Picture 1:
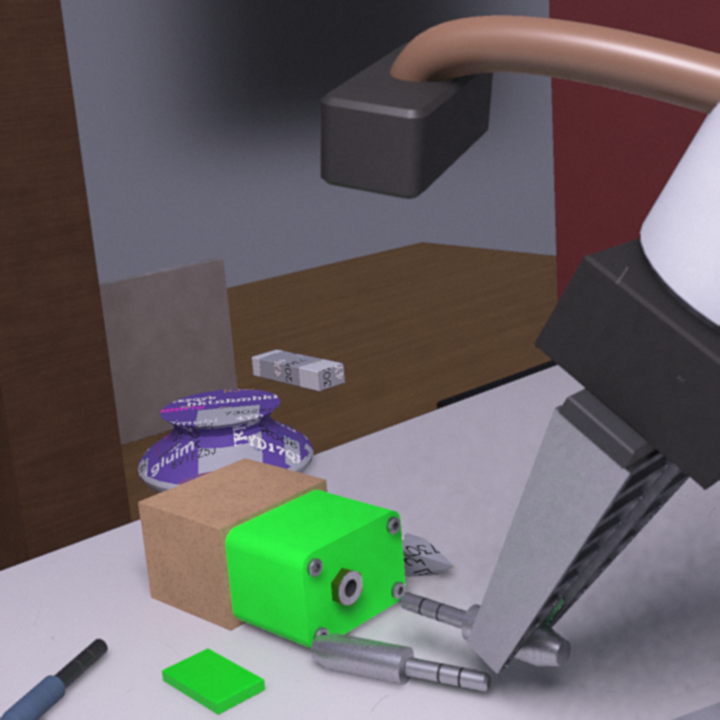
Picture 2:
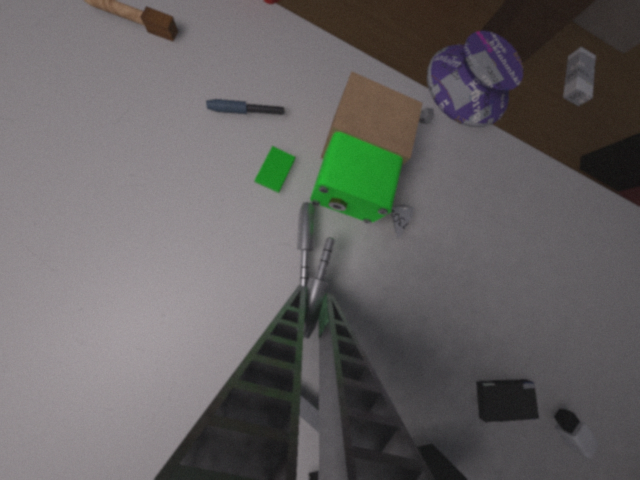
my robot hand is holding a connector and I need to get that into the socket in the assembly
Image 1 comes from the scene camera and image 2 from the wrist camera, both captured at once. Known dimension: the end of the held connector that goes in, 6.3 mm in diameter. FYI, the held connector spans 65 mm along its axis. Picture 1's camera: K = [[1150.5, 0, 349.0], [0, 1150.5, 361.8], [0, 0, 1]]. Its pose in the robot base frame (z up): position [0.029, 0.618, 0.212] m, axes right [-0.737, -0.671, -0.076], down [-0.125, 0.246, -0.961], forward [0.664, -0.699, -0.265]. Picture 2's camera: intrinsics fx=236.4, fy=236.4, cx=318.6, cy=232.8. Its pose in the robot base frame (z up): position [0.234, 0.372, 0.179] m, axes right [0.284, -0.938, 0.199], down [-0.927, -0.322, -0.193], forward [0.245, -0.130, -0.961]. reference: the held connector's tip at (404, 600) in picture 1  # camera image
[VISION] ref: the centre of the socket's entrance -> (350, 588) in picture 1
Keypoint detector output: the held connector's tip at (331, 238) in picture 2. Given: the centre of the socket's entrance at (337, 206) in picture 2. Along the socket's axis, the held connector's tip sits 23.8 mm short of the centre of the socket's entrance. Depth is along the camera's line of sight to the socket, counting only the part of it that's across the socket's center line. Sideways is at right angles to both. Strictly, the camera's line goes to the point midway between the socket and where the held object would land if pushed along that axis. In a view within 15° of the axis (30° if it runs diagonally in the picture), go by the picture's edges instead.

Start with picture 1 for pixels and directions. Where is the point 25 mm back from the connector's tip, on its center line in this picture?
(460, 618)
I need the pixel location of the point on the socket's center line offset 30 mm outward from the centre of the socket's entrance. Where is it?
(414, 610)
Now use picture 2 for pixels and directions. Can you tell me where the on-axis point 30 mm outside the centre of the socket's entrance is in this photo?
(325, 245)
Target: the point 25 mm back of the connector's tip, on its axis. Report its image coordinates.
(321, 273)
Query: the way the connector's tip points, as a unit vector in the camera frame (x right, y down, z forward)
[0.28, -0.92, 0.25]
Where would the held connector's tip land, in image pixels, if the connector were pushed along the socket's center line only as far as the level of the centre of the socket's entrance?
(340, 207)
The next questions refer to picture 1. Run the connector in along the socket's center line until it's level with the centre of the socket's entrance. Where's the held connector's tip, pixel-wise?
(354, 583)
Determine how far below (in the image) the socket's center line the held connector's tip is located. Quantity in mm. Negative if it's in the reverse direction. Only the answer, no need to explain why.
-2.1
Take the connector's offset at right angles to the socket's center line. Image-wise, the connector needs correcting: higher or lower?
Lower
